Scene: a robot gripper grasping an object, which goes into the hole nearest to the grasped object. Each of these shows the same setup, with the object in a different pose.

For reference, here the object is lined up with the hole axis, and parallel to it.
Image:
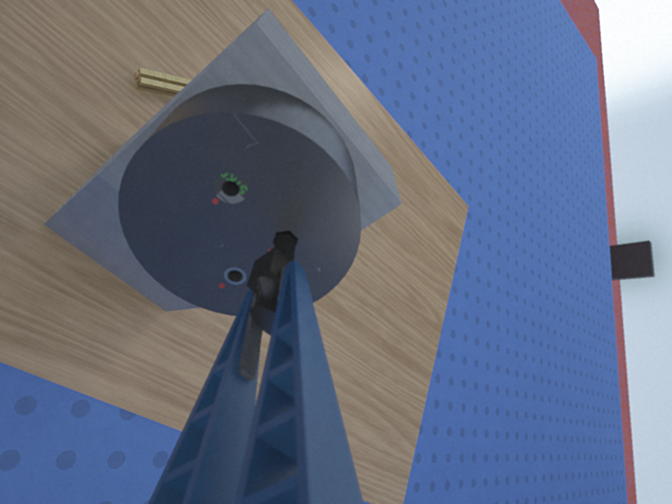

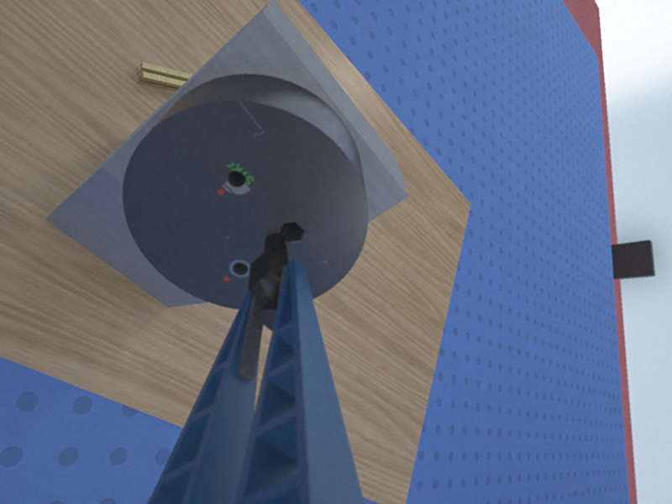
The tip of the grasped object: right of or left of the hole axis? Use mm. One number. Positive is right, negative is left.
-5.2
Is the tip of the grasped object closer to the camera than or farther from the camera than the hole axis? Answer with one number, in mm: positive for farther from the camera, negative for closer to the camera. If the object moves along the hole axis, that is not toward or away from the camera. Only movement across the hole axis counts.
+3.9
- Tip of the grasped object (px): (274, 241)
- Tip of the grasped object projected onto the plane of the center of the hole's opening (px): (274, 239)
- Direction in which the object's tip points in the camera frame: [-0.17, -0.59, 0.79]

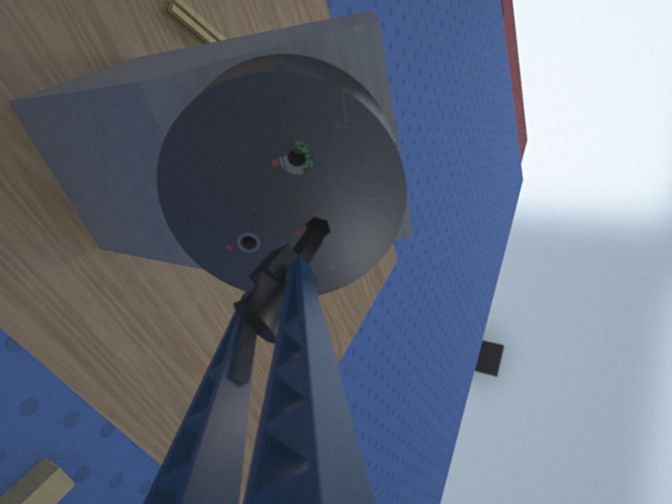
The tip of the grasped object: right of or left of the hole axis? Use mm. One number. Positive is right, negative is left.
-0.9
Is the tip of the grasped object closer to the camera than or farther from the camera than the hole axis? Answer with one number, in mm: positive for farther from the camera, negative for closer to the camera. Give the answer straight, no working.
+1.7
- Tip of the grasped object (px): (314, 236)
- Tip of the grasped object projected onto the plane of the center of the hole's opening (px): (314, 232)
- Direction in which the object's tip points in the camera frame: [0.37, -0.61, 0.70]

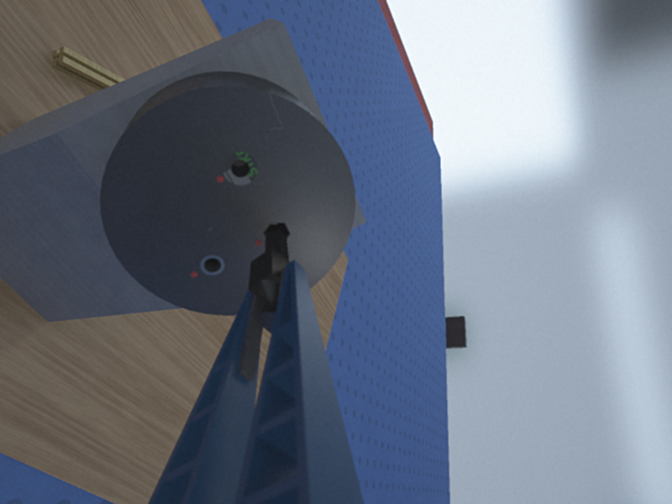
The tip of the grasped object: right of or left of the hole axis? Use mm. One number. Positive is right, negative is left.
-0.8
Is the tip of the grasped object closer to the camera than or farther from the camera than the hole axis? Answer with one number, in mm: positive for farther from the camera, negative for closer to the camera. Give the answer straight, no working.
+1.1
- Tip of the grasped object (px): (275, 238)
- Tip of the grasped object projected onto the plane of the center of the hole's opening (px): (275, 236)
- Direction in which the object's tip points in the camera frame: [-0.14, -0.64, 0.76]
